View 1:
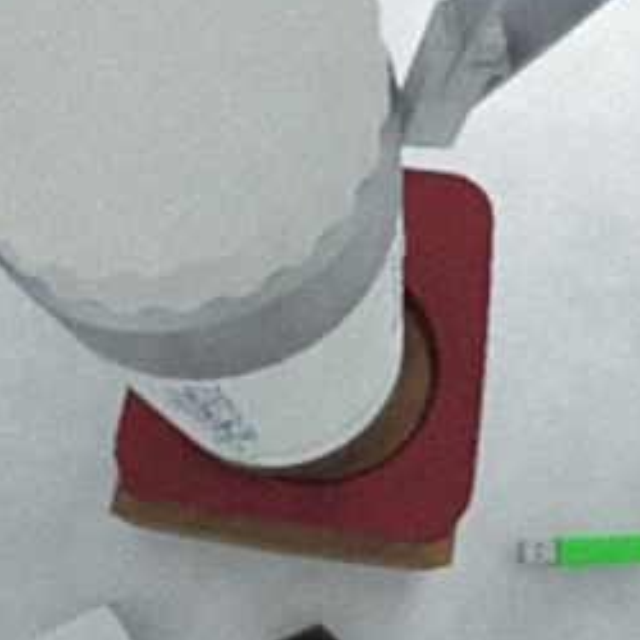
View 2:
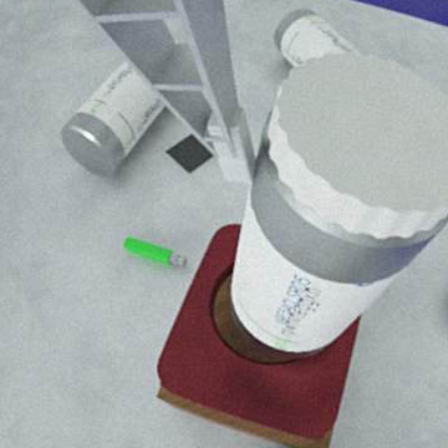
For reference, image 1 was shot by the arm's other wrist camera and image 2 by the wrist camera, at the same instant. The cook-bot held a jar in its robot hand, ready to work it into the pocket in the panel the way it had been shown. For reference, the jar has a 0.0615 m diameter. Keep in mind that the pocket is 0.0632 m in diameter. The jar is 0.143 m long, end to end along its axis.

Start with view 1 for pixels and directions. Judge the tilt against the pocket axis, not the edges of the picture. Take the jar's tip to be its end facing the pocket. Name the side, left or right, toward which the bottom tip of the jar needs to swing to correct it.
left

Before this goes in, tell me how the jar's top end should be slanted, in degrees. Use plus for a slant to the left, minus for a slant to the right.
-7°

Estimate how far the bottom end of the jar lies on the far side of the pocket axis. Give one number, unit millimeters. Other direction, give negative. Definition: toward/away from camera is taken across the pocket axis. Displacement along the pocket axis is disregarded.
-1.7

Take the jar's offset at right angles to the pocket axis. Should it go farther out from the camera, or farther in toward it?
Farther out from the camera, 1.7 mm.

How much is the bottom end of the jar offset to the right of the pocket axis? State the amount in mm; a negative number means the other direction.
-8.7

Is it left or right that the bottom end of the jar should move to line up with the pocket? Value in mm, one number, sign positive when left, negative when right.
-8.7

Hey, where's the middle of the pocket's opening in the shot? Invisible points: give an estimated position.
x=317, y=363

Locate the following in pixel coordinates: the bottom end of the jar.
x=284, y=362

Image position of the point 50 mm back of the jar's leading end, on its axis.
x=256, y=302

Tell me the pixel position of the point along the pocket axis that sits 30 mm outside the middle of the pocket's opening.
x=323, y=330

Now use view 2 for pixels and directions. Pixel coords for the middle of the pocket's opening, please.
x=270, y=305

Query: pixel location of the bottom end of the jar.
x=287, y=304

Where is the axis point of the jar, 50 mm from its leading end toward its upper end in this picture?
x=307, y=266

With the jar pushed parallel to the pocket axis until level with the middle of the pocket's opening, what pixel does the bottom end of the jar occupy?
x=286, y=307

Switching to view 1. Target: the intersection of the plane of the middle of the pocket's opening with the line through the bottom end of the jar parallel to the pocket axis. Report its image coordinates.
x=284, y=366
